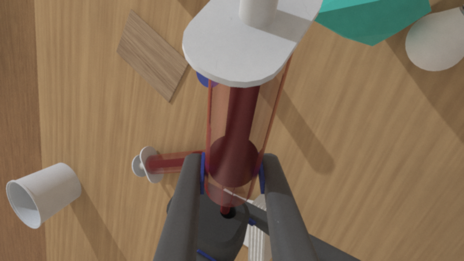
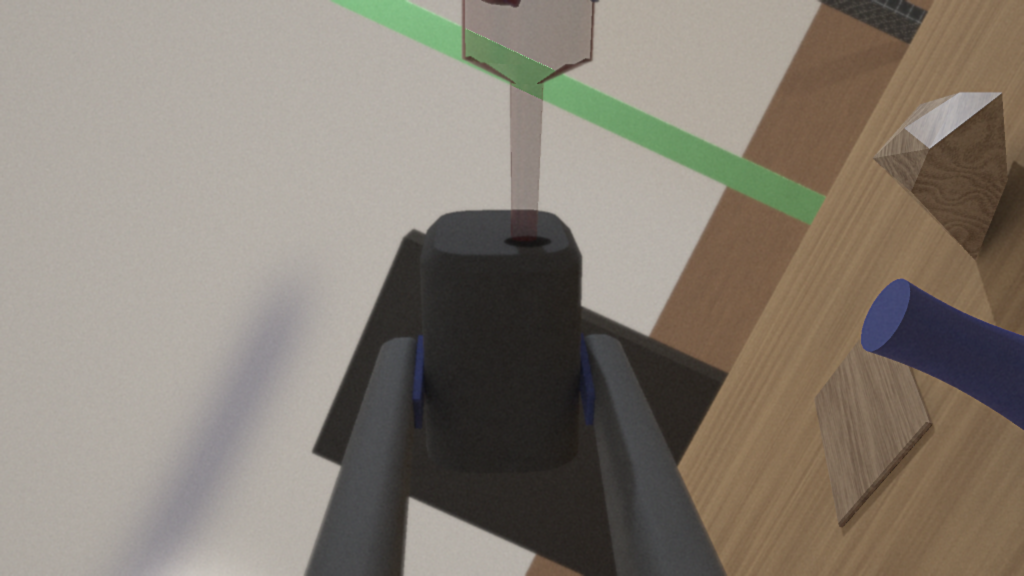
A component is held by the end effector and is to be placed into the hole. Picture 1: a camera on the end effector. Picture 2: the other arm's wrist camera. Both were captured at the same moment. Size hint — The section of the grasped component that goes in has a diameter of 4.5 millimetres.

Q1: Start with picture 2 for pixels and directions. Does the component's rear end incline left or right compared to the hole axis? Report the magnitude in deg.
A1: Right, 0.9°

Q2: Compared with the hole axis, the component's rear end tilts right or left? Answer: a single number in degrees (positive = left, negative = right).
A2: -0.9

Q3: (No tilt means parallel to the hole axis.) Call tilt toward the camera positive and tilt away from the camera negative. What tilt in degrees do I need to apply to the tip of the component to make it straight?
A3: +1.7°

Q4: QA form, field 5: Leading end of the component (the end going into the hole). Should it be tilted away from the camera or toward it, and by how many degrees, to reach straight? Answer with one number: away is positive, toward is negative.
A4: -1.7°

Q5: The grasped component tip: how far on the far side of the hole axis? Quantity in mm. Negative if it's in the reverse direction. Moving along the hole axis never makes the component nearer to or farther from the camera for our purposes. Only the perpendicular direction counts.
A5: 1.4

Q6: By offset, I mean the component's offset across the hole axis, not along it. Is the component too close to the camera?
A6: No.

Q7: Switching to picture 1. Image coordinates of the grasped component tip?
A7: (224, 210)

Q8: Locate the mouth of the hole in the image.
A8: (228, 210)

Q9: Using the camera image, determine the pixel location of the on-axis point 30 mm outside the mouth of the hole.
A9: (231, 177)

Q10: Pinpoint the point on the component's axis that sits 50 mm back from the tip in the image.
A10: (235, 145)

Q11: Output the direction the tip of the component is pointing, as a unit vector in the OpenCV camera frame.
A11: [-0.08, 0.54, 0.84]

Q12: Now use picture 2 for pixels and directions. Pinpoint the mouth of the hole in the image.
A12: (527, 241)

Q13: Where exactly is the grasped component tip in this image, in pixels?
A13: (523, 237)

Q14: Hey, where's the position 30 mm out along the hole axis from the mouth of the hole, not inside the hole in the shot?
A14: (528, 16)

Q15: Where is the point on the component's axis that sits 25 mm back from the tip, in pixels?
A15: (527, 54)

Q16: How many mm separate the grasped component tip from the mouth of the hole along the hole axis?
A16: 0.2 mm

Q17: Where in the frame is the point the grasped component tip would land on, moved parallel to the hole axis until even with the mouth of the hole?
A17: (523, 239)

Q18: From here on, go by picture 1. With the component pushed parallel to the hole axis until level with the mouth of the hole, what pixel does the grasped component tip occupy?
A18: (224, 210)

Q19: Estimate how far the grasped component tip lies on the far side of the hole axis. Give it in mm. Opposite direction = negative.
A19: 0.2
